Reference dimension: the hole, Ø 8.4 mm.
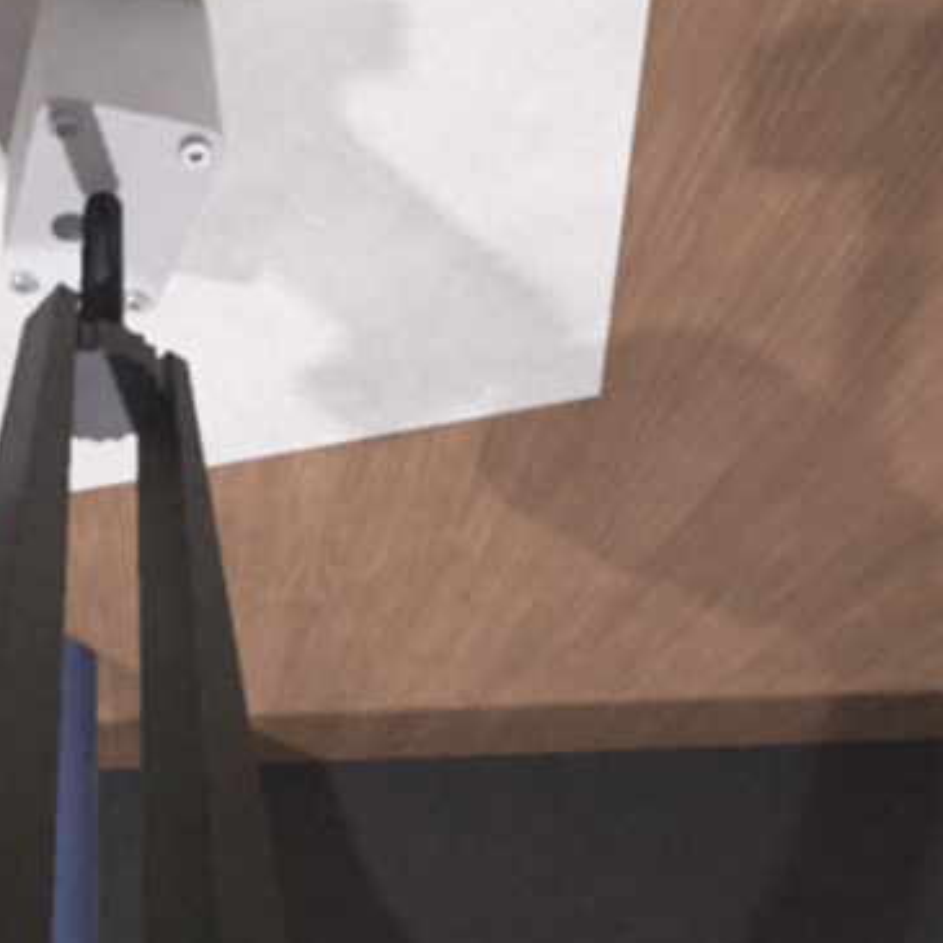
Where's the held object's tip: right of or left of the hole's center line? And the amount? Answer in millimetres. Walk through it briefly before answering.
Leading end at [103, 207], hole at [71, 227]
Gap along the axis ≈ 3.6 mm
Pushed straight in, it lands at [103, 194]
Its miss has a component of 31.8 px right
Scale that way ≈ 5.1 px/mm
Offset = 31.8 / 5.1 = 6.2 mm
Final answer: right, 6.2 mm
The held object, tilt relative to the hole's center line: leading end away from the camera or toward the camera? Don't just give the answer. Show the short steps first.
Leading end at [103, 207]
50 mm back along its center line: [100, 382]
If it were straight, that would be at [104, 422]
The difference has a component of 35.3 px toward the camera
At about 3.78 px/mm, that's 35.3 / 3.78 = 9.3 mm
Its back end leans asin(9.3 / 50) = 11° that way, so its leading end points away from the camera
Final answer: away
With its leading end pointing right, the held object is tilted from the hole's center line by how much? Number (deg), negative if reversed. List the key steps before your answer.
Leading end at [103, 207]
50 mm back along its center line: [100, 382]
If it were straight, that would be at [104, 422]
The difference has a component of 5.3 px left
At about 6.41 px/mm, that's 5.3 / 6.41 = 0.8 mm
Its back end leans asin(0.8 / 50) = 1° that way, so its leading end points right
Final answer: +1
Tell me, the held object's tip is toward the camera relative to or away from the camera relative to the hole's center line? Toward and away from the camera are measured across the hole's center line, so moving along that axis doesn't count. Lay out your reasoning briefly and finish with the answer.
Leading end at [103, 207], hole at [71, 227]
Gap along the axis ≈ 3.6 mm
Pushed straight in, it lands at [103, 194]
Its miss has a component of 33.6 px toward the camera
Scale that way ≈ 3.79 px/mm
Offset = 33.6 / 3.79 = 8.9 mm
Final answer: toward
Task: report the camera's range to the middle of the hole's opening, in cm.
19.8 cm
